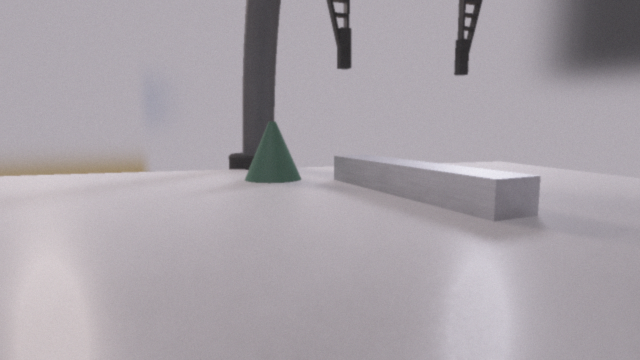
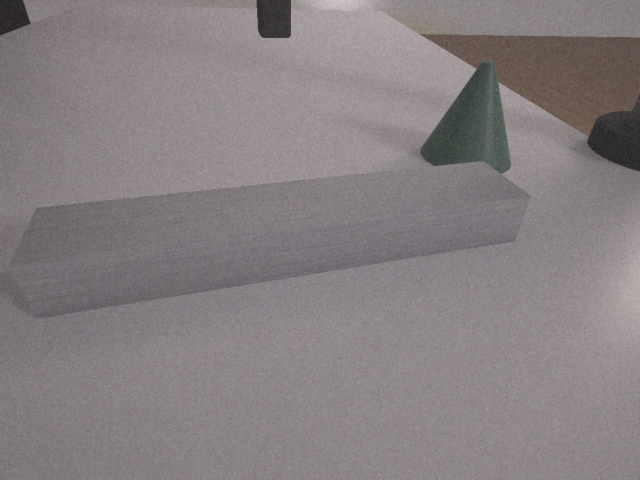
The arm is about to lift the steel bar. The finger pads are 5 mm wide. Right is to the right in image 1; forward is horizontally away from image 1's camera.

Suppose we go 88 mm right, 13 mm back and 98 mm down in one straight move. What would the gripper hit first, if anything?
The steel bar
